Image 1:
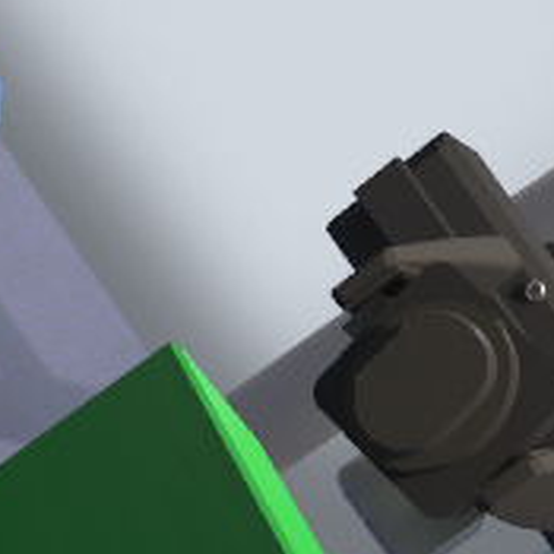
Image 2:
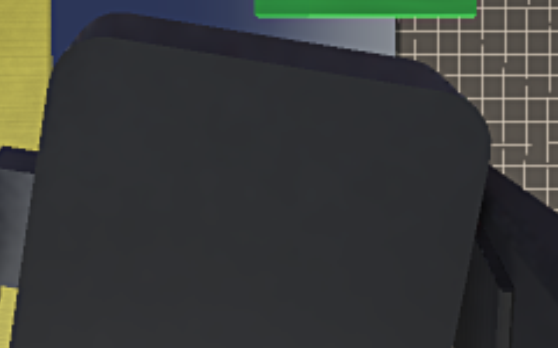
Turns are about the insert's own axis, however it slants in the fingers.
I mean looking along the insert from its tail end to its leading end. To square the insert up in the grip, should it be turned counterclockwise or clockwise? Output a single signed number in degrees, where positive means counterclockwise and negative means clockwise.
9
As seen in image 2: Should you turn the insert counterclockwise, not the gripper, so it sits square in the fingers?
yes
